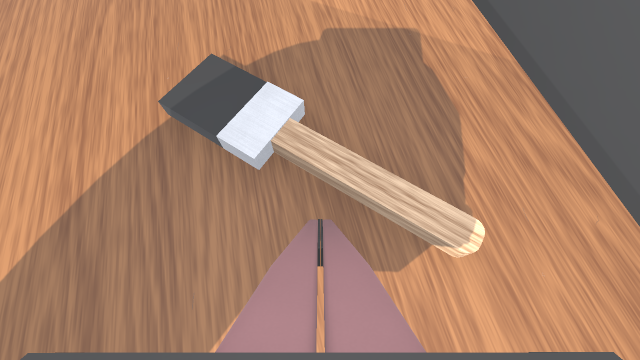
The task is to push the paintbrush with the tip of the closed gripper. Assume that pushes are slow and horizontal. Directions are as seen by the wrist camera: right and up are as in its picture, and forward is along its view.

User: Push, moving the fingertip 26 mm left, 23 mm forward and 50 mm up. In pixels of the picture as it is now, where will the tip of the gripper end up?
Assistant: [275, 132]

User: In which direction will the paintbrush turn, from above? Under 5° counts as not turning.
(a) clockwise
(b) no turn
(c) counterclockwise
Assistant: b
